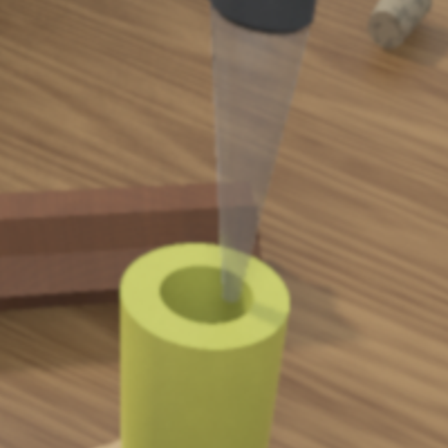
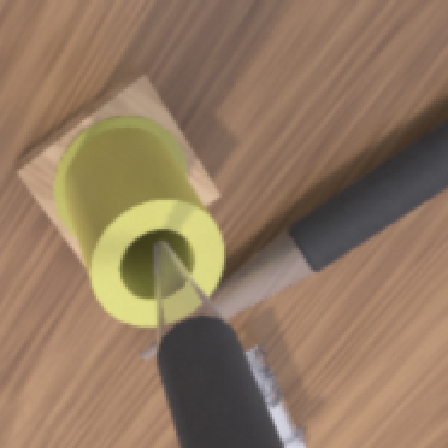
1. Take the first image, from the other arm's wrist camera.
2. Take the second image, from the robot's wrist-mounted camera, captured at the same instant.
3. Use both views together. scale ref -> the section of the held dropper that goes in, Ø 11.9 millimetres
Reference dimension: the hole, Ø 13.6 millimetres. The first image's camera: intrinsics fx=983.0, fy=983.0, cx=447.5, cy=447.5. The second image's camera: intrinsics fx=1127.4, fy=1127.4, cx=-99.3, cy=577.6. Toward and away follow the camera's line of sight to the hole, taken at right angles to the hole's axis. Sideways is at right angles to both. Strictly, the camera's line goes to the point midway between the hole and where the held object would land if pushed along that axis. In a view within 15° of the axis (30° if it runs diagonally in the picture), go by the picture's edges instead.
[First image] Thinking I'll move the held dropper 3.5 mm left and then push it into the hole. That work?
Not yet. Swing the held dropper's tail end 3 degrees towards the camera, pivoting on its tip. Then make that move, and guide it straight in.
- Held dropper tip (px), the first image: (231, 297)
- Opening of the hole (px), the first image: (207, 294)
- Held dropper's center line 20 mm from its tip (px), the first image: (244, 175)
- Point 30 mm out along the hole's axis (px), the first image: (221, 106)
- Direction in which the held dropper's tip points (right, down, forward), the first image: [-0.23, 0.71, 0.66]
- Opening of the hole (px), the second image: (157, 265)
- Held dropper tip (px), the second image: (160, 247)
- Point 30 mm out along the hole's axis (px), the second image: (191, 339)
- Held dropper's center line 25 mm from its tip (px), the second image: (181, 305)
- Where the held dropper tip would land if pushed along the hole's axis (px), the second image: (160, 246)
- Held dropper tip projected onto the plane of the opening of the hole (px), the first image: (231, 298)

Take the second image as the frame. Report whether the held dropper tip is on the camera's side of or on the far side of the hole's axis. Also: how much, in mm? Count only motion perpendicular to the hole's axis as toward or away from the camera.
2.9 mm to the camera's side

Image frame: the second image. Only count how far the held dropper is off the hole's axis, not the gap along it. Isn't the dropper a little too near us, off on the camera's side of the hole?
Yes

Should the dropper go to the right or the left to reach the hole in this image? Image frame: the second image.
The left

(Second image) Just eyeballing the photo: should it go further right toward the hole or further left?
It should go further left.
